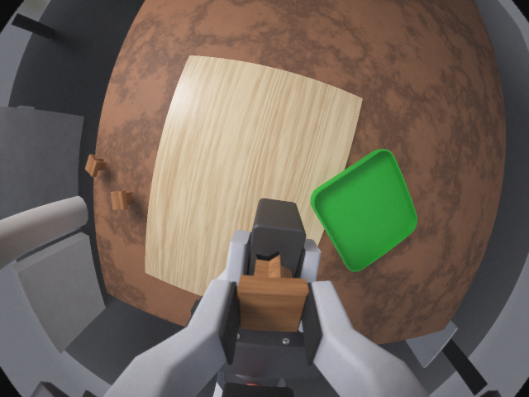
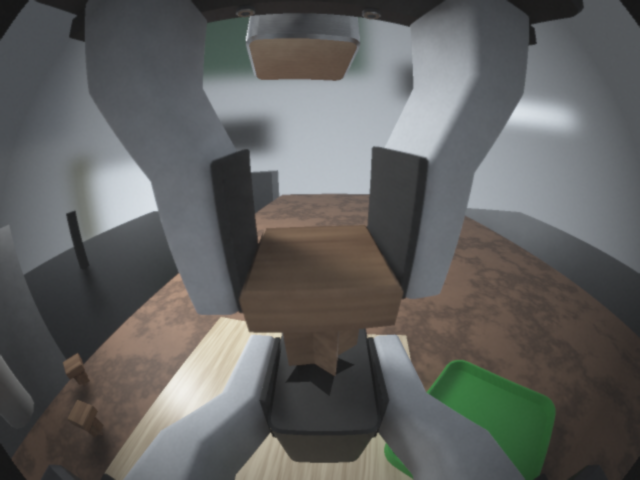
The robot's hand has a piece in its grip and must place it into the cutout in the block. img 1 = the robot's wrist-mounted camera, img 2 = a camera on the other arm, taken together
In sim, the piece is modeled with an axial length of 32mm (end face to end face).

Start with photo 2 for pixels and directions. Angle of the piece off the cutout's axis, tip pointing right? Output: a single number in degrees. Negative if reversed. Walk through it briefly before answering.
Tip at (319, 347)
30 mm back along its center line: (318, 259)
If it were straight, that would be at (318, 259)
The difference has a component of 0.0 px left
At about 4.7 px/mm, that's 0.0 / 4.7 = 0.0 mm
Its tail end leans asin(0.0 / 30) = 0° that way
Answer: 0

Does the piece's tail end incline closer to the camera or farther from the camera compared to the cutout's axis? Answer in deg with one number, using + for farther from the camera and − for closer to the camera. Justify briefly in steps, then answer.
If it were straight, the piece would be seen about 37° from end-on
It's seen about 37° from end-on
Its tail end leans 37 - 37 = 0°
Answer: 0

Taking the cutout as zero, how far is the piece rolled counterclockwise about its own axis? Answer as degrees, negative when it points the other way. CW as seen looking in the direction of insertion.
4

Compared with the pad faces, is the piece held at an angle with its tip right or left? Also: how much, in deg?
0°

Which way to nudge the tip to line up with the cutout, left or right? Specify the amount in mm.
0.9 mm left

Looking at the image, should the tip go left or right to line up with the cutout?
Left

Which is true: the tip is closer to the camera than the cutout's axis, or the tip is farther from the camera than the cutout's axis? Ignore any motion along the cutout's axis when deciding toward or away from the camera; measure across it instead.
Farther

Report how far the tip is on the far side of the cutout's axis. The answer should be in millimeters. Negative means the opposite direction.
2.0
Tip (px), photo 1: (271, 269)
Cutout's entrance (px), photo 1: (270, 265)
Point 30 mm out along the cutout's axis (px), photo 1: (268, 302)
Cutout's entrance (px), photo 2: (317, 365)
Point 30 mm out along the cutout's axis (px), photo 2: (315, 290)
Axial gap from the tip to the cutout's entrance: 6.9 mm
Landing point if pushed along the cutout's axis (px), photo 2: (320, 360)
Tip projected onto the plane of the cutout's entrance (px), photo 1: (271, 262)

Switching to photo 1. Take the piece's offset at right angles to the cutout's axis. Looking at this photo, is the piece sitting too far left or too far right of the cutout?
It's sitting too far right.

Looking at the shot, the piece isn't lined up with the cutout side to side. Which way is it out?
Right

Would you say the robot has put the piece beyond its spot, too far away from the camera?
No
